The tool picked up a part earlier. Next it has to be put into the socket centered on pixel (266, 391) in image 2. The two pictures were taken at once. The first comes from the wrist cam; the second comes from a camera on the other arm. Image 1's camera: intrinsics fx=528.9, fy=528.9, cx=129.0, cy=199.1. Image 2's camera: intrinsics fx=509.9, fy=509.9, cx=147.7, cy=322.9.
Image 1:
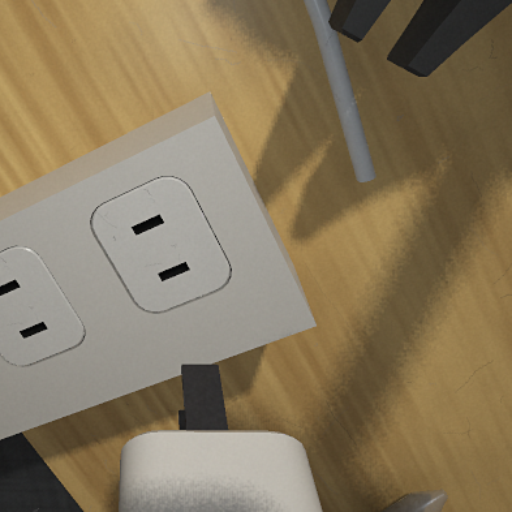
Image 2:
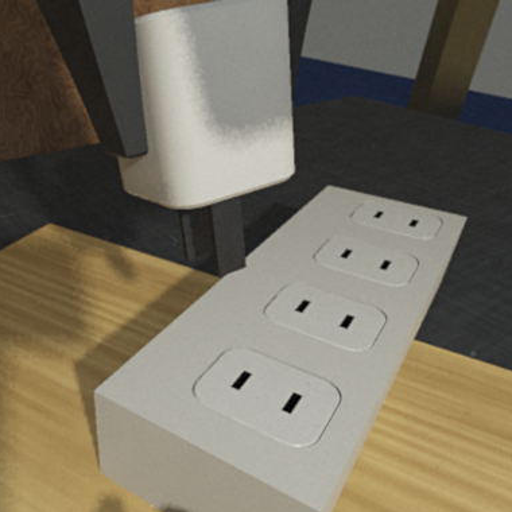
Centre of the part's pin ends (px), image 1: (197, 389)
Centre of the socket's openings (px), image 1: (160, 248)
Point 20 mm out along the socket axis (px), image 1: (155, 295)
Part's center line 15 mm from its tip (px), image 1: (206, 471)
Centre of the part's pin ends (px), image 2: (214, 264)
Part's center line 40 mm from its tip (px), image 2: (188, 52)
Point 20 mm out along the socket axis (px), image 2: (280, 321)
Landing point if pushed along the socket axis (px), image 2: (204, 366)
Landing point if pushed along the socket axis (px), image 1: (196, 303)
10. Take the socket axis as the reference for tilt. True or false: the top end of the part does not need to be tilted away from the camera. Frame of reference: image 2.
True
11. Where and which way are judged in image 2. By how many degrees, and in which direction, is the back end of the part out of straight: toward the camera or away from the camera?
6°, away from the camera
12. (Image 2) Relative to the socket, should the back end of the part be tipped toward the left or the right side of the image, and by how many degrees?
Toward the right side, 12 degrees
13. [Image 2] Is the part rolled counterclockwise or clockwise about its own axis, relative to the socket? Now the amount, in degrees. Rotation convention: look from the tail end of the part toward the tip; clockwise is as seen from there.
Clockwise, 28°
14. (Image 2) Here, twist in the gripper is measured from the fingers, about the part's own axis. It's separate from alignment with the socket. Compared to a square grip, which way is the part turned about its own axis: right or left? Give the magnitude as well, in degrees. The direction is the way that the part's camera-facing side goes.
0°
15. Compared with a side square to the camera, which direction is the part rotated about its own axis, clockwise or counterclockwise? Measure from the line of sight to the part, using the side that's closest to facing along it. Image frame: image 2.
Counterclockwise
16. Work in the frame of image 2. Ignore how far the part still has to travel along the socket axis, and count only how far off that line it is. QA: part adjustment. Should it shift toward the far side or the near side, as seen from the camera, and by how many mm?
Near side, 5.1 mm
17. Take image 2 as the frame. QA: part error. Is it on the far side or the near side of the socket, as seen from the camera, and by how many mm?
Far side, 5.1 mm
